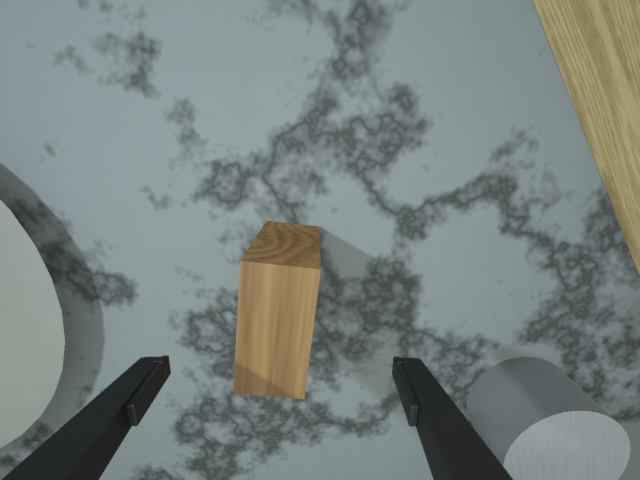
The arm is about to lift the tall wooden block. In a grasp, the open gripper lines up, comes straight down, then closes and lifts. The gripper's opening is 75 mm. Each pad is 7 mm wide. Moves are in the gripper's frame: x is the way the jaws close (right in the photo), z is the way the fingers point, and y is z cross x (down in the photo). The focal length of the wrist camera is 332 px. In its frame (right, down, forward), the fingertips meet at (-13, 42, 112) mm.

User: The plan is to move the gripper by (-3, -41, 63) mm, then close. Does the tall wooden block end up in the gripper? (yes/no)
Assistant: no

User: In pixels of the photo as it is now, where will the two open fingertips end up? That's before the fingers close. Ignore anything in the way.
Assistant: (210, 209) and (364, 211)

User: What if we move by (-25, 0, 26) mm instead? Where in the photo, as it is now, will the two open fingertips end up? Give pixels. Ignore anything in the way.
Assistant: (135, 323) and (318, 324)

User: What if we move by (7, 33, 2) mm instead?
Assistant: (202, 437) and (404, 437)

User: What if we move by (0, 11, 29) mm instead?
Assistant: (201, 343) and (375, 344)
